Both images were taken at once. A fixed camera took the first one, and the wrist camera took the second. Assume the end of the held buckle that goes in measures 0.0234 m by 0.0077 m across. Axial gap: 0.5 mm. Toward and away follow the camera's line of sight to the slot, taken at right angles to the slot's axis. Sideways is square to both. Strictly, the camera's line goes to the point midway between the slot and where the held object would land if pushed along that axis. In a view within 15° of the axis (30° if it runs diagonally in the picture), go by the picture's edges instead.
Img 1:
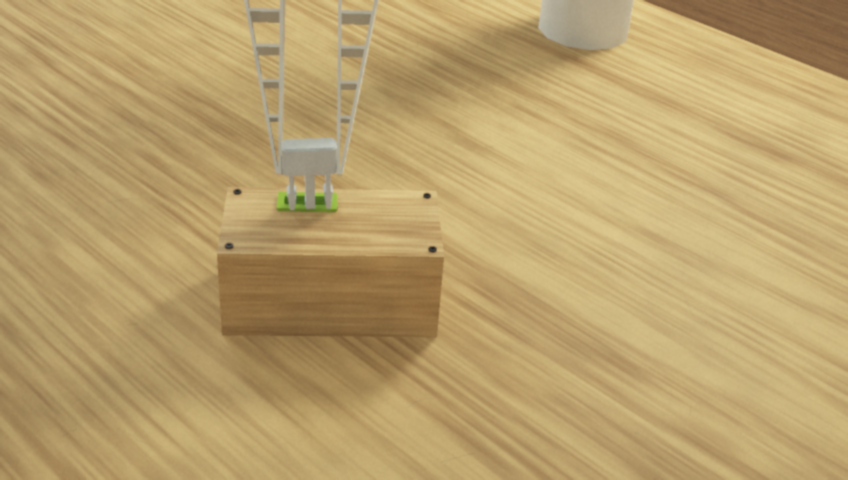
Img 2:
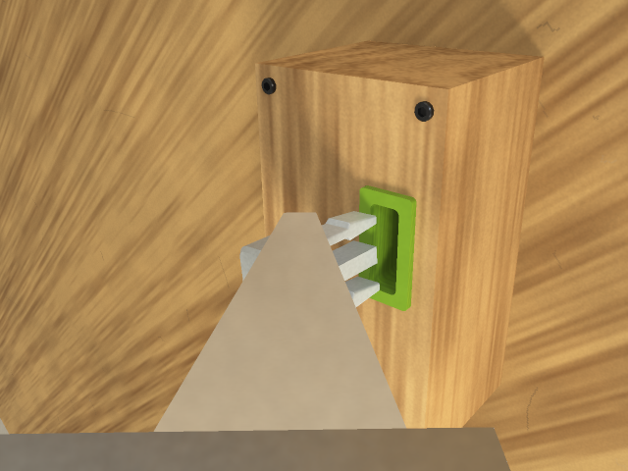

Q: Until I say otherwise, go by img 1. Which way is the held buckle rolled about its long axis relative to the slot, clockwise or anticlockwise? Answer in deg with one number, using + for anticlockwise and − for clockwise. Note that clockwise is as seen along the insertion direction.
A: 5
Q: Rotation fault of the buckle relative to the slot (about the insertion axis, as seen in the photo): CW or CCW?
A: CCW
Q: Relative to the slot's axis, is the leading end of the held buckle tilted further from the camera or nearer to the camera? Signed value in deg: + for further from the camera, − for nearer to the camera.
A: 3
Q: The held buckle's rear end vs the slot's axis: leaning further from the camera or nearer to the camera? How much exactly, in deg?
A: 3° nearer
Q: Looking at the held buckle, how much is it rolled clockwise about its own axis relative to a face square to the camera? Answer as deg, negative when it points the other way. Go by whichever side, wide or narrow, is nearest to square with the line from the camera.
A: -3
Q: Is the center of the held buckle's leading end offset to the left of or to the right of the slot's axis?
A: right
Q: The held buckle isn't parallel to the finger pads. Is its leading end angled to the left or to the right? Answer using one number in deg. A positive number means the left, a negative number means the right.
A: 0
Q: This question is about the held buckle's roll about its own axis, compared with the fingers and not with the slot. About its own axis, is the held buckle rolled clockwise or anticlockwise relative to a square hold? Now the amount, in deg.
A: 5° anticlockwise
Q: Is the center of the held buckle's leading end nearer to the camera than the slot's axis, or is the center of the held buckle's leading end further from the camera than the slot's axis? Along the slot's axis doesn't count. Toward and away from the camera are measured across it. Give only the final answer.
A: nearer
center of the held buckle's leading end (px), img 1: (310, 204)
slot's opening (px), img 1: (307, 200)
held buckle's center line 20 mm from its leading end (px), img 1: (309, 173)
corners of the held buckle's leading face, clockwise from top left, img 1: (289, 201), (329, 199), (330, 208), (290, 210)
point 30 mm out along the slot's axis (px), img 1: (307, 151)
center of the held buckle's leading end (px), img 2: (366, 251)
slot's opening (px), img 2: (383, 250)
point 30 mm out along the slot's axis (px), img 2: (306, 296)
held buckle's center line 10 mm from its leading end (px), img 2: (341, 264)
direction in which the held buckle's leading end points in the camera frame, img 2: [0.68, -0.31, 0.66]
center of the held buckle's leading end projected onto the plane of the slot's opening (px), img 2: (367, 250)
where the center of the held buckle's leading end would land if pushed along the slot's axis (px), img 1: (310, 205)
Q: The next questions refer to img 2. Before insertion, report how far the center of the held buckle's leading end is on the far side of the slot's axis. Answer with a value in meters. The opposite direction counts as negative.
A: 0.0048
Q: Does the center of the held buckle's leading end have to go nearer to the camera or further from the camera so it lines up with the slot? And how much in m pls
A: 0.0048 m nearer
